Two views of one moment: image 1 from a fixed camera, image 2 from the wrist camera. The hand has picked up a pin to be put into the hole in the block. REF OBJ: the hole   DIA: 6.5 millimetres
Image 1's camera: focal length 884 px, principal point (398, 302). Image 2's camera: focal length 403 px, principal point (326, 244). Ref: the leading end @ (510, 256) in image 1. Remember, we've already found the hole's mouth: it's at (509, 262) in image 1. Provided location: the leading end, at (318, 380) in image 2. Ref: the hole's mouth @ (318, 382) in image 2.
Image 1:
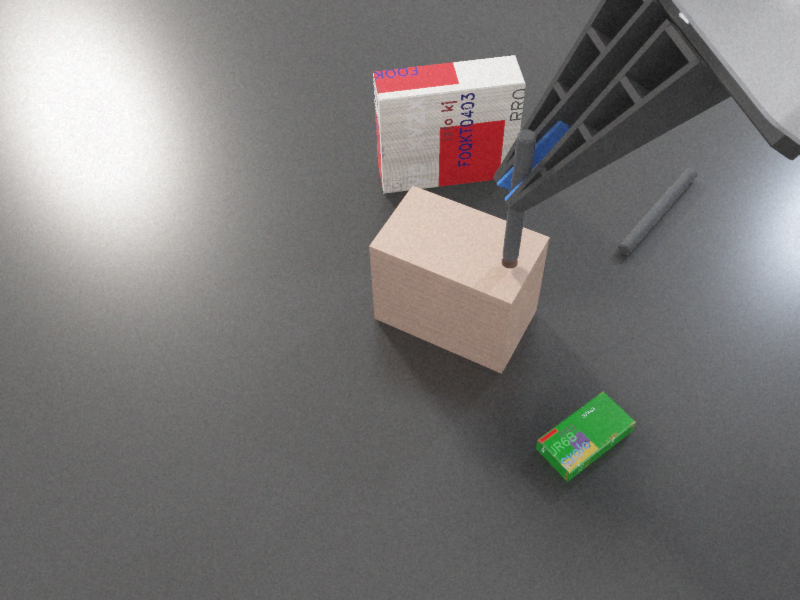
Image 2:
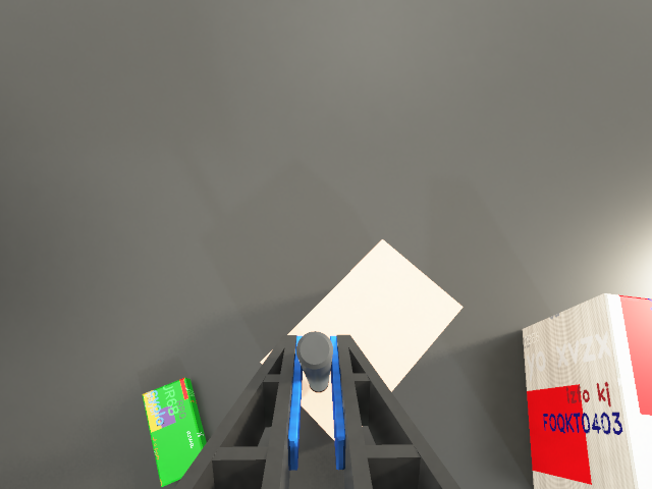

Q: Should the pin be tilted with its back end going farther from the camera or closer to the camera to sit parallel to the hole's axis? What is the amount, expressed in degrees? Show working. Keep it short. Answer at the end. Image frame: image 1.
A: Leading end at (510, 256)
50 mm back along its center line: (523, 164)
If it were straight, that would be at (522, 163)
The difference has a component of 0.9 px closer to the camera
At about 2.11 px/mm, that's 0.9 / 2.11 = 0.4 mm
Its back end leans asin(0.4 / 50) = 0° that way
Answer: 0°
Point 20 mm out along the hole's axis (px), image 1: (514, 228)
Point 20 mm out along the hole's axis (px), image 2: (318, 376)
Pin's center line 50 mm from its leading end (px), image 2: (316, 359)
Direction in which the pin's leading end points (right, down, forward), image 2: [-0.01, 0.39, 0.92]
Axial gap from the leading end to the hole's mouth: 3.5 mm
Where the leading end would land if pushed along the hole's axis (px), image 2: (318, 381)
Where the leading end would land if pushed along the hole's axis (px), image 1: (509, 262)
